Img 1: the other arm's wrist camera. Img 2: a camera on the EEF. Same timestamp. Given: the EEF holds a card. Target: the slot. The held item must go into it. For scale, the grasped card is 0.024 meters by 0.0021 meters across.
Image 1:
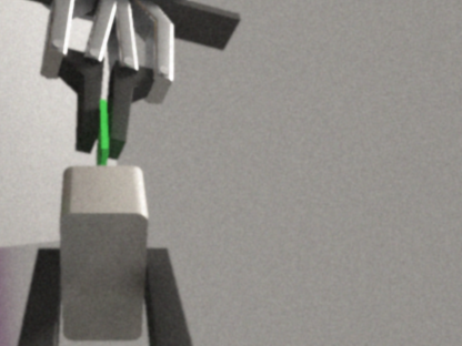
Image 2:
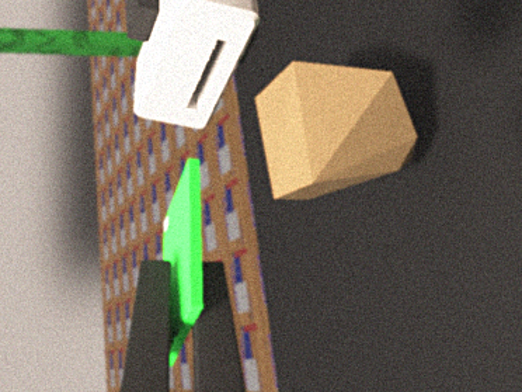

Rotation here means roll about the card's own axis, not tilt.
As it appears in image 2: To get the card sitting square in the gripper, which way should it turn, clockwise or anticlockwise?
Anticlockwise
